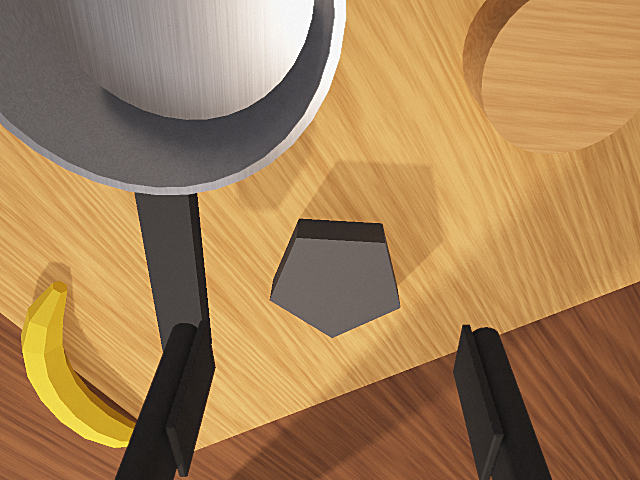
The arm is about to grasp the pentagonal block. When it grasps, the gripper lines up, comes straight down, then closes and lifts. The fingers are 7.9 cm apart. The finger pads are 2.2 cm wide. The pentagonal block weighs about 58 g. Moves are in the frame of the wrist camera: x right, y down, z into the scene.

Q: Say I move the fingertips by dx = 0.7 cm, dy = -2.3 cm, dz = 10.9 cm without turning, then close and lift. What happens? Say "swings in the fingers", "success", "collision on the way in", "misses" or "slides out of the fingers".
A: success

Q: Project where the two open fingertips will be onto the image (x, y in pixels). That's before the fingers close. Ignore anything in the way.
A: [268, 260] and [415, 262]
